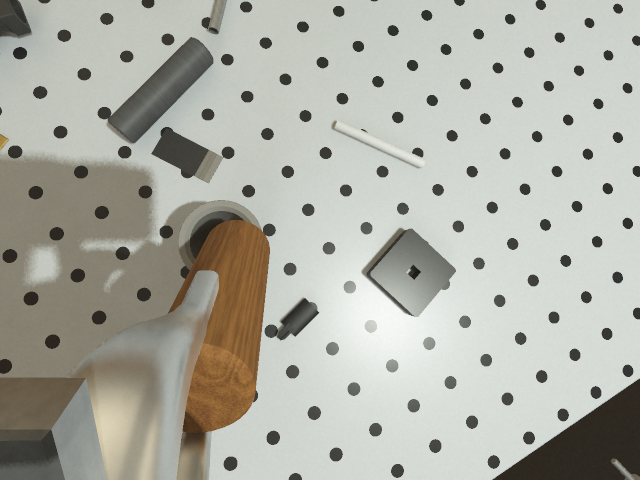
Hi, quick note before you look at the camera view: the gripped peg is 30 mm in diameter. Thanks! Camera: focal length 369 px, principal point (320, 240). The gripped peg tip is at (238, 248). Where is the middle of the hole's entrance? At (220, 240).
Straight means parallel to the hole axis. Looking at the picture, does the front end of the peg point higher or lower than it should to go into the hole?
higher
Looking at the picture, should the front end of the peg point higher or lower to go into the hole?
lower
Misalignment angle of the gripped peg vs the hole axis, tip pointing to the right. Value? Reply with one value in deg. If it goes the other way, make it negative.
1
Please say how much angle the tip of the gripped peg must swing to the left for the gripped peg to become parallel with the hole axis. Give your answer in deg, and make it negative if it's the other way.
1
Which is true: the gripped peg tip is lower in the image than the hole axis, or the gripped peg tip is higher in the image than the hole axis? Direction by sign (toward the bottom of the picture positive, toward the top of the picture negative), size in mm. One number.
3.9
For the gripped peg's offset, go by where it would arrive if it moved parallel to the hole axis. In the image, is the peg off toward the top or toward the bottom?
Bottom
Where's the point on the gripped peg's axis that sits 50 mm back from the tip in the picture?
(220, 307)
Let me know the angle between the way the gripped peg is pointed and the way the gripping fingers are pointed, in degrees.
0°
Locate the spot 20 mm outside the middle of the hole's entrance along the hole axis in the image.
(213, 236)
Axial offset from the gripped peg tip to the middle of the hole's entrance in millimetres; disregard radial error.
Unclear from nearly end-on: about 2 to 22 mm. A side view would settle it.
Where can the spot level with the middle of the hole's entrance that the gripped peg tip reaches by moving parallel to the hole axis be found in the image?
(239, 249)
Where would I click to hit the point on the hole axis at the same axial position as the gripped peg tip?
(218, 239)
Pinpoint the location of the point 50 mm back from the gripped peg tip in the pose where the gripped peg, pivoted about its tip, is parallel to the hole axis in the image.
(221, 236)
